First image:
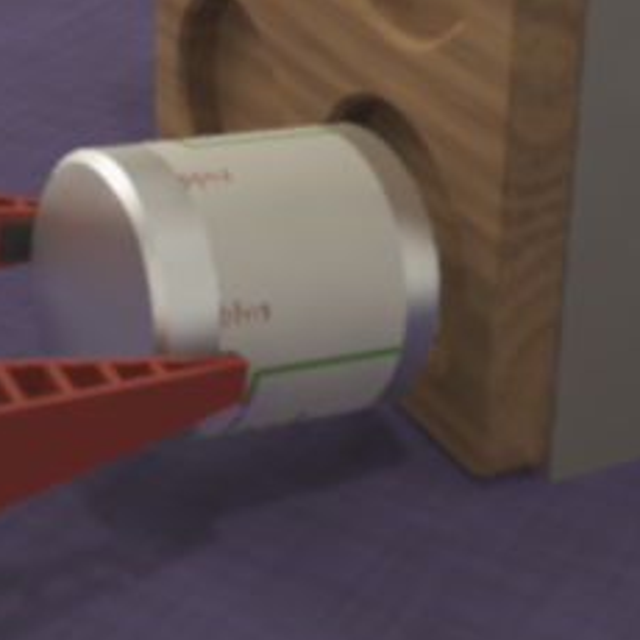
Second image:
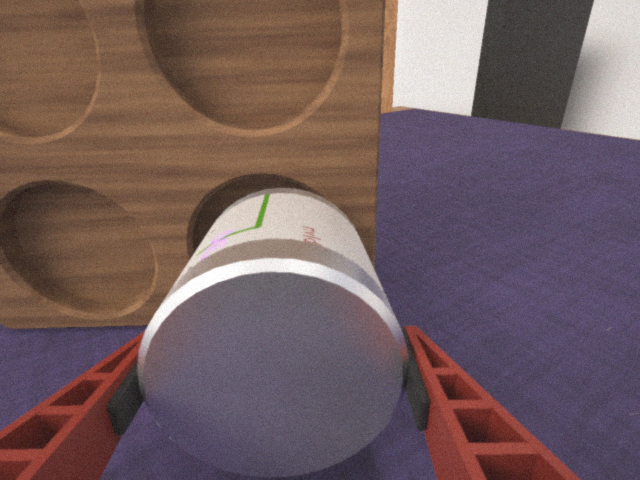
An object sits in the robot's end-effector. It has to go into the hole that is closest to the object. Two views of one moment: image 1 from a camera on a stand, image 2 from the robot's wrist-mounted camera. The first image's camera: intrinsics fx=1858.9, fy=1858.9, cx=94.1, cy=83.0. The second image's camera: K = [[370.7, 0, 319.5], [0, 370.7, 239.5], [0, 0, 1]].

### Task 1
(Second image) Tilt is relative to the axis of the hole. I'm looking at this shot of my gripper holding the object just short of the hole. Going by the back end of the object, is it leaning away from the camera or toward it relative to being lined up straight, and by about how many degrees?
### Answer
Toward the camera, 7°

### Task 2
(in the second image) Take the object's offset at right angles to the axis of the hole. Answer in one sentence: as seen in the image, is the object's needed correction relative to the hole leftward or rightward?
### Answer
Its needed correction is leftward.

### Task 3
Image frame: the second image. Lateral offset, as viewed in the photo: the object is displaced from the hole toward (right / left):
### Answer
Right

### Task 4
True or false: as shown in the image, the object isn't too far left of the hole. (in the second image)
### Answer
True

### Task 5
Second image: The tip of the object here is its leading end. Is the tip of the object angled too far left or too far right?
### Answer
Too far left
